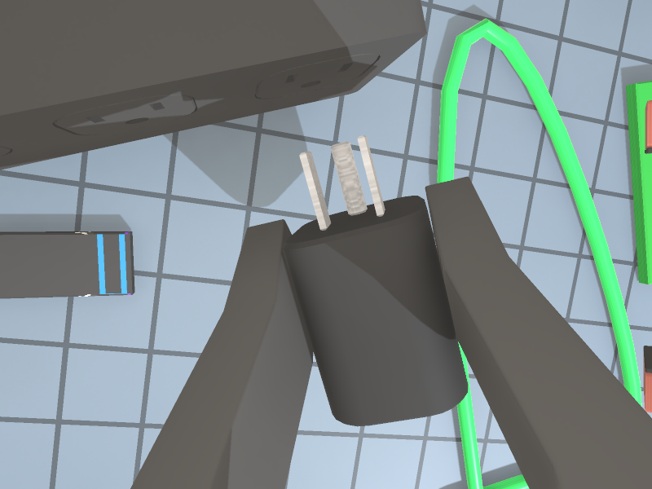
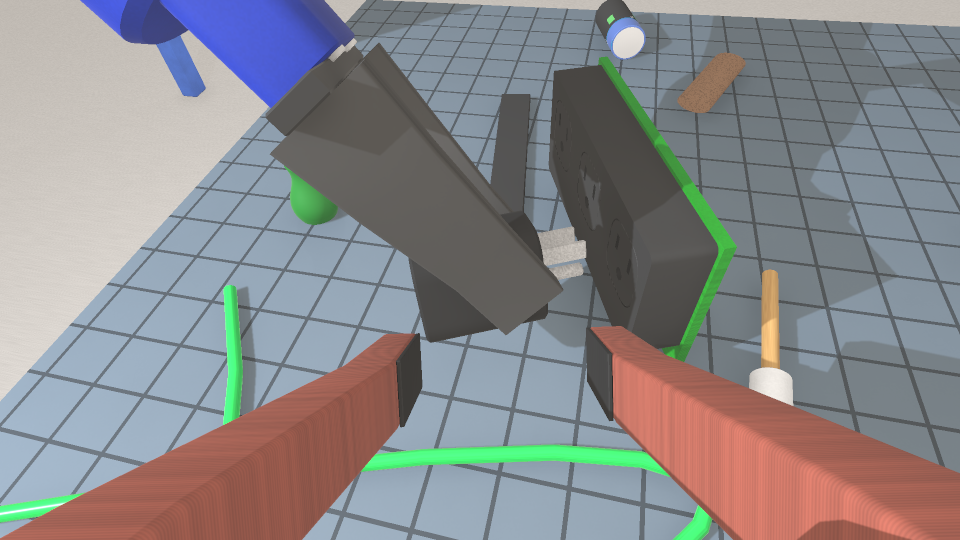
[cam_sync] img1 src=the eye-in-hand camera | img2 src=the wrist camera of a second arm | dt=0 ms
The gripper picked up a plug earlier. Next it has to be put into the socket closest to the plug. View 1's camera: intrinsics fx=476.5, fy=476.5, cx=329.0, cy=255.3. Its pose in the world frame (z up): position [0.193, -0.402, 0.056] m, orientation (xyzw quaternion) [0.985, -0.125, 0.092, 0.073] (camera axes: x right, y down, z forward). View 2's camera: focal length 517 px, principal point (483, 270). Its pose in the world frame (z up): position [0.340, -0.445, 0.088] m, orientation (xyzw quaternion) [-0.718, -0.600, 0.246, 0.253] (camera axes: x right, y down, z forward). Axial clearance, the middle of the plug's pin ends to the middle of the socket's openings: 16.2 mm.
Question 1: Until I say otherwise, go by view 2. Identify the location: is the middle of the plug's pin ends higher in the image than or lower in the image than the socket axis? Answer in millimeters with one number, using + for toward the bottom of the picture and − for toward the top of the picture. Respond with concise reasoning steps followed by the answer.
Tip at (580, 254), socket at (620, 263)
Gap along the axis ≈ 16.2 mm
Pushed straight in, it lands at (624, 247)
Its miss has a component of 15.3 px toward the top of the picture
Scale that way ≈ 2.7 px/mm
Offset = 15.3 / 2.7 = 5.7 mm
=> -5.7
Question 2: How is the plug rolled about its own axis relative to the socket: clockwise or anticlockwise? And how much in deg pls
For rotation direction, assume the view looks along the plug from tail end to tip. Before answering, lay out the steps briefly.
Across its tip, its midline runs from (579, 233) to (582, 273)
Matched to the socket, that would run from (582, 238) to (579, 269)
So it's rolled about 21° anticlockwise
=> anticlockwise, 21°
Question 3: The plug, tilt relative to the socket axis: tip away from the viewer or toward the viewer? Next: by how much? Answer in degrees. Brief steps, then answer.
If it were straight, the plug would be seen about 75° from end-on
It's seen about 75° from end-on
Its tail end leans 75 - 75 = 0°
=> 0°
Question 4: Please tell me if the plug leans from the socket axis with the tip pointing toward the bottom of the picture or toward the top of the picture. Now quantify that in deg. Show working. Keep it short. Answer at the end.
Tip at (580, 254)
50 mm back along its center line: (445, 281)
If it were straight, that would be at (444, 275)
The difference has a component of 6.6 px toward the bottom of the picture
At about 2.81 px/mm, that's 6.6 / 2.81 = 2.3 mm
Its tail end leans asin(2.3 / 50) = 3° that way, so its tip points toward the top of the picture
=> up, 3°
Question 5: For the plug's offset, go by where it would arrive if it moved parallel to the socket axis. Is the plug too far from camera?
No
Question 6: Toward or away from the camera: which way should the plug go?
Away from the camera
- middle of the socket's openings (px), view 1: (314, 78)
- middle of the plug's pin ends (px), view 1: (336, 143)
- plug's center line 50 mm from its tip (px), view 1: (389, 345)
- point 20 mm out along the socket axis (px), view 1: (334, 162)
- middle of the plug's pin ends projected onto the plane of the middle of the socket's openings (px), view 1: (319, 69)
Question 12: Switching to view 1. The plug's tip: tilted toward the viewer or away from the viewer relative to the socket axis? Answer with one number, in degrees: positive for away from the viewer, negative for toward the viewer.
-2
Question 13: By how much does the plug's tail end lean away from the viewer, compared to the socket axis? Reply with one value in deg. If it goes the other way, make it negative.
2
